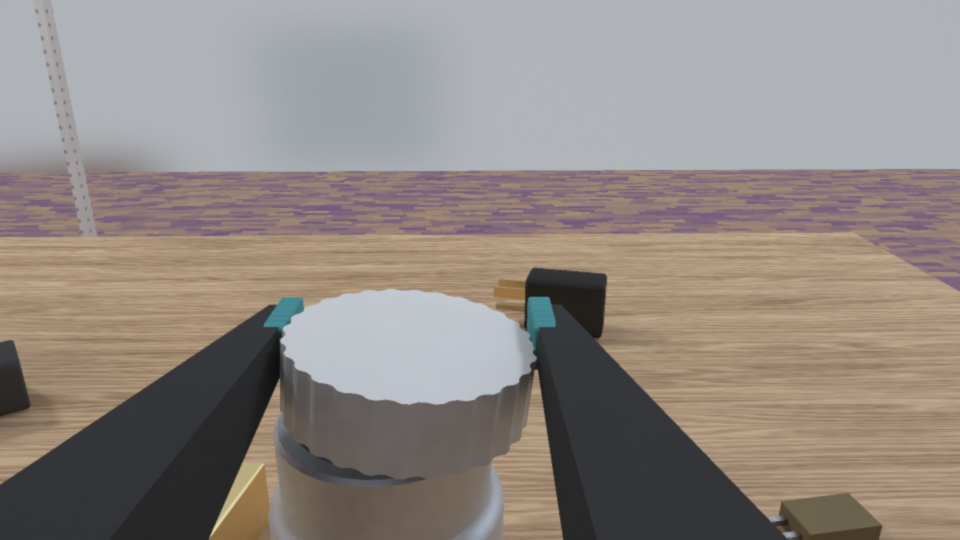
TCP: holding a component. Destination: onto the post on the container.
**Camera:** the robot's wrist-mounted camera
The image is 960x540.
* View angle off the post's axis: 58°
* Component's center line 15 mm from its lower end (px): x=410, y=342
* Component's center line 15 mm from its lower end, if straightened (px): x=403, y=342
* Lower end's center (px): x=406, y=402
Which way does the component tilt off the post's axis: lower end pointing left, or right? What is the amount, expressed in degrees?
Left, 6°
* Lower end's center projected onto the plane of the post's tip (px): x=406, y=413
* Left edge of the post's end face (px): x=278, y=421
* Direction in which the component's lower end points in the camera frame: [-0.10, 0.94, 0.34]
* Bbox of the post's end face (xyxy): [277, 365, 487, 479]
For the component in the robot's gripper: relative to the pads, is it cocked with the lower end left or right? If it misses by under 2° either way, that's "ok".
Left
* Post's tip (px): x=384, y=414
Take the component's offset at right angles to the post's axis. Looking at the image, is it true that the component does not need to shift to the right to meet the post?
Yes
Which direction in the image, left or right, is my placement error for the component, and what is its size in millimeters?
Right, 5 mm
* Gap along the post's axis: 3 mm
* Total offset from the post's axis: 5 mm
